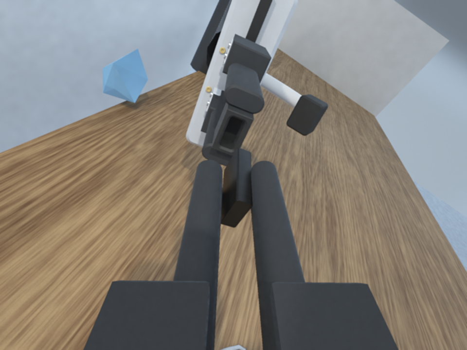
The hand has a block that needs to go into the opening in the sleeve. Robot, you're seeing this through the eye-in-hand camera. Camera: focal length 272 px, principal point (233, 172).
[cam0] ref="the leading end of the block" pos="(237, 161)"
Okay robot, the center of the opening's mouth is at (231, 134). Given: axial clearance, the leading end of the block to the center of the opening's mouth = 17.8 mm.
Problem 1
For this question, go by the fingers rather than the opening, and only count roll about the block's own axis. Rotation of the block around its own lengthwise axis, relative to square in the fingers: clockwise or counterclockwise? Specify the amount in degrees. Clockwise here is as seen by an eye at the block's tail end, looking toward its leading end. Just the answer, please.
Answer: 23° clockwise
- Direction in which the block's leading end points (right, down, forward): [0.03, -0.69, 0.73]
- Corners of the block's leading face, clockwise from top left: (237, 146), (251, 152), (236, 175), (223, 171)

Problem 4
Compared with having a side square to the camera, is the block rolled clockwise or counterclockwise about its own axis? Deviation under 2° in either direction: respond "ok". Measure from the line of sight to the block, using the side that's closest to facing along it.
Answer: Clockwise
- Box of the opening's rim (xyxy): [218, 116, 246, 151]
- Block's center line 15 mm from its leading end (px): (236, 186)
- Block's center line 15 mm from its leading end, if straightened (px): (236, 180)

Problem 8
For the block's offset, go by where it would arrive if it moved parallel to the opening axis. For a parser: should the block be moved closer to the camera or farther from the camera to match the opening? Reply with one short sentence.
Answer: It should be moved closer to the camera.

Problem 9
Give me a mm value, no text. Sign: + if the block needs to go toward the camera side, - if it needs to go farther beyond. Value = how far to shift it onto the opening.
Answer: 5.3

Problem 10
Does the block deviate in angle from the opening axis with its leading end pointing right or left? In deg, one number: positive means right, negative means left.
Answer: 0

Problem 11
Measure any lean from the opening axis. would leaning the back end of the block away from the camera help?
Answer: no

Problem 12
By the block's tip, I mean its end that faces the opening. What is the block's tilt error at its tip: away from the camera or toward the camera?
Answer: The tip is off by 12° toward the camera.

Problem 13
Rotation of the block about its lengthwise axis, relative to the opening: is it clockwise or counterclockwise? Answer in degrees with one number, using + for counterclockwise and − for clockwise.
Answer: -3

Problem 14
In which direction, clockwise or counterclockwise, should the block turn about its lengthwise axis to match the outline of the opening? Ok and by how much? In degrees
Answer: 3° counterclockwise
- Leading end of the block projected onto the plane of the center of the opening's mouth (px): (237, 144)
